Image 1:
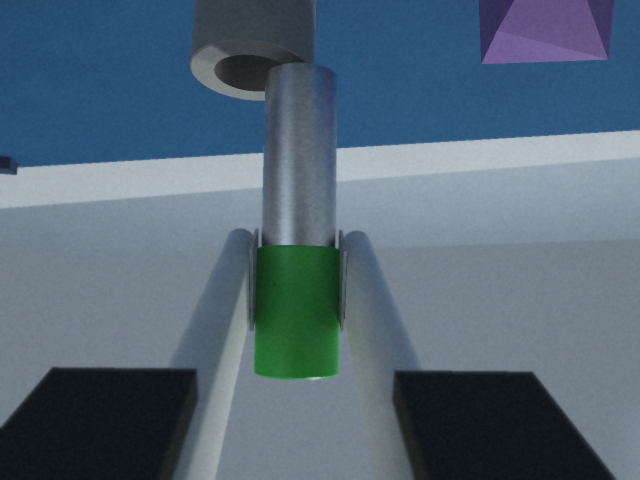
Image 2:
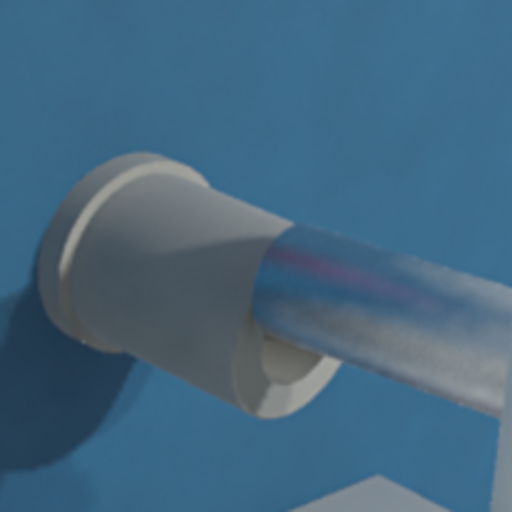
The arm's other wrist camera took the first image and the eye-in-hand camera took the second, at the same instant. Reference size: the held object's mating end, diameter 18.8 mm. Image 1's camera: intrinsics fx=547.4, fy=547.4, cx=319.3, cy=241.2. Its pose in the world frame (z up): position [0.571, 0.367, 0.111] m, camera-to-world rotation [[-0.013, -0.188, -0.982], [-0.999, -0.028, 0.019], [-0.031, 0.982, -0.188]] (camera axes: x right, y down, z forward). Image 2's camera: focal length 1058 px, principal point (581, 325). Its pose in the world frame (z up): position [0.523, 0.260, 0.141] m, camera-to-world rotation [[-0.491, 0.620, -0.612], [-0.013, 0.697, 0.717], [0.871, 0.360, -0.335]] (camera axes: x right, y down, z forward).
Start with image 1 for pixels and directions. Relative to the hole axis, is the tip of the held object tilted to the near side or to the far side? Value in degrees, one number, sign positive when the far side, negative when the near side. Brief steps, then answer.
If it were straight, the held object would be seen about 63° from end-on
It's seen about 68° from end-on
Its rear end leans 68 - 63 = 5° to the far side, so its tip points to the near side
Final answer: -5
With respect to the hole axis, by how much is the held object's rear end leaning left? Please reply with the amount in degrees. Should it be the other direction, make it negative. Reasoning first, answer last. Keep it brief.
Tip at (301, 77)
50 mm back along its center line: (298, 269)
If it were straight, that would be at (293, 267)
The difference has a component of 5.2 px right
At about 4.03 px/mm, that's 5.2 / 4.03 = 1.3 mm
Its rear end leans asin(1.3 / 50) = 1° that way, so its tip points left
Final answer: -1
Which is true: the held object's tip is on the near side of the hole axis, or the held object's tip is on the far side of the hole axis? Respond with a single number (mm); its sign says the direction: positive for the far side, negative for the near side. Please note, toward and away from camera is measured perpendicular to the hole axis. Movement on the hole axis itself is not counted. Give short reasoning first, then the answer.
Image 1: tip at (301, 77), hole at (252, 74)
Image 2: tip at (290, 280), hole at (302, 331)
Let g be the gap along the axis, d the offset away from image 1's camera, and s the offset to the right in image 1
s ≈ 12.9 mm
In image 1 it looks -0.3 mm out along the axis: 0.89 g + 0.46 d - 0.02 s = -0.3
In image 2 it looks -6.5 mm across the axis (down is positive): -0.77 d - 0.64 s = -6.5
Solving: g = 1.1 mm, d = -2.3 mm
Final answer: -2.3
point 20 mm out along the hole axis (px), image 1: (248, 146)
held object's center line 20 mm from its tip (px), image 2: (399, 316)
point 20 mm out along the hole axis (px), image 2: (399, 376)
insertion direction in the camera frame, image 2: [-0.87, -0.36, 0.33]
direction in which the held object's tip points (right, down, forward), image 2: [-0.91, -0.29, 0.29]
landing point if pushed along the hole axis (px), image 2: (284, 277)
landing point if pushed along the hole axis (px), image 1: (301, 73)
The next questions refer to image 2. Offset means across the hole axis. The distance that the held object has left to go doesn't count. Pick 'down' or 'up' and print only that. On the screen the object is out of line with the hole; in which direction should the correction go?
down
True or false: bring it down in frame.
True
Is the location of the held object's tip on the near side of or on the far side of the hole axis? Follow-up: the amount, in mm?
11.3 mm to the near side
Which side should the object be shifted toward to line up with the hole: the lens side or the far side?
the far side
